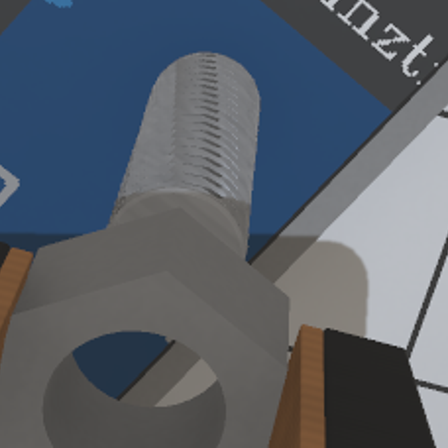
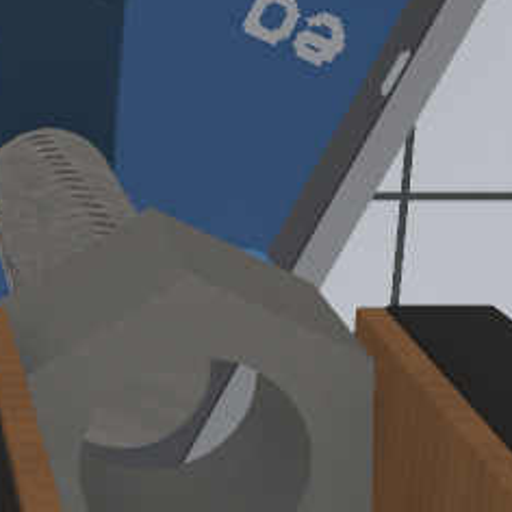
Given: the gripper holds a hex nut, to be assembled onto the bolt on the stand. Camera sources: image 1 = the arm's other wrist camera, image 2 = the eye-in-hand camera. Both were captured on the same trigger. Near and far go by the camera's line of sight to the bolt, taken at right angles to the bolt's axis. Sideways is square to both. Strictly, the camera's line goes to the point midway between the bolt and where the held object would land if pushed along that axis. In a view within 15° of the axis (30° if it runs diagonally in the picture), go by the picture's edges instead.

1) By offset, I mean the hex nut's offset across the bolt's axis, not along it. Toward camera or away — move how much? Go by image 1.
3 mm toward the camera.

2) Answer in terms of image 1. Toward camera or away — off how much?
3 mm away from the camera.

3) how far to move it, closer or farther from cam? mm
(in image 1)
closer, 3 mm
